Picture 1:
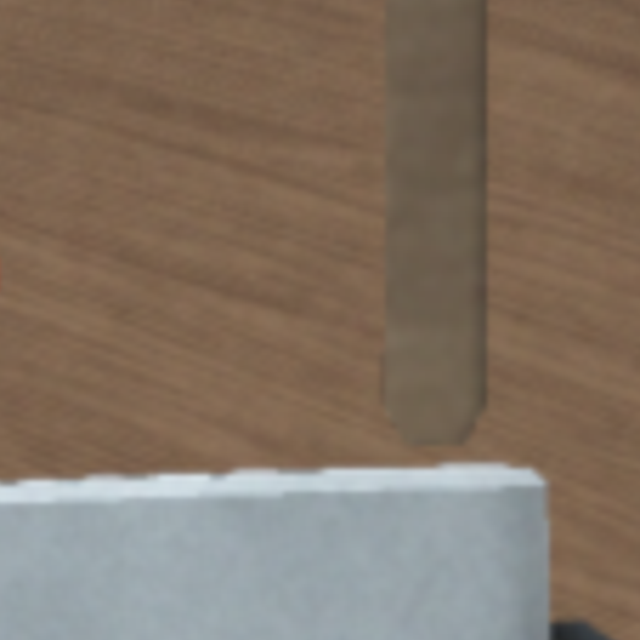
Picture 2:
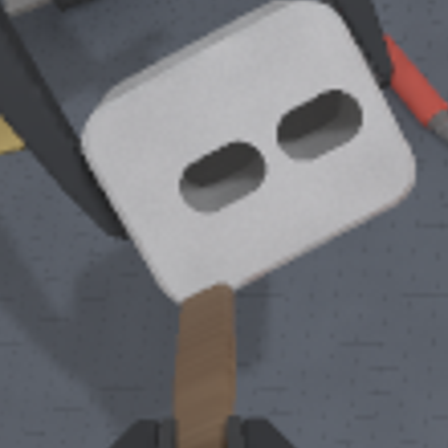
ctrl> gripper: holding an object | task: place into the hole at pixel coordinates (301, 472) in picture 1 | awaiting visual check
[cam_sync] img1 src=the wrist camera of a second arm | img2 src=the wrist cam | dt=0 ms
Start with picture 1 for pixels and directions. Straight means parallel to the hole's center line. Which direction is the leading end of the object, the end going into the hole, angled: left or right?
left

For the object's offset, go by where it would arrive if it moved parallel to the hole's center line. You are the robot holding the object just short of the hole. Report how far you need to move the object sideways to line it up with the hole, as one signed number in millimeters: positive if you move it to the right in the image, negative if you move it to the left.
-13 mm

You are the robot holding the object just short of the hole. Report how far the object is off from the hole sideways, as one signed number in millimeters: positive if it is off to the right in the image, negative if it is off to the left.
+13 mm

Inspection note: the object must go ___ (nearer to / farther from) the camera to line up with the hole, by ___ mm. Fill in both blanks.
Nearer to, 18 mm

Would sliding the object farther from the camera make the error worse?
Yes

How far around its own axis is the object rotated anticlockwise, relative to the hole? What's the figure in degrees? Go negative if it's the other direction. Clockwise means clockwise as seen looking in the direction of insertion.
-3
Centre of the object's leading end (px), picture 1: (434, 444)
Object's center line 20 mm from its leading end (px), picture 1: (435, 247)
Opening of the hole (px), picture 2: (222, 177)
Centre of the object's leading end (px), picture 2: (207, 294)
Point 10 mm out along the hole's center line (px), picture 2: (224, 185)
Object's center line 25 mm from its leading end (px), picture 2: (206, 331)
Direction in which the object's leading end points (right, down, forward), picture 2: [-0.02, -0.41, 0.91]
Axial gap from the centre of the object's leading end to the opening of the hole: 2 mm
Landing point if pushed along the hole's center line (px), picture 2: (206, 291)
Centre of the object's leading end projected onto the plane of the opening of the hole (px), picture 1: (435, 467)
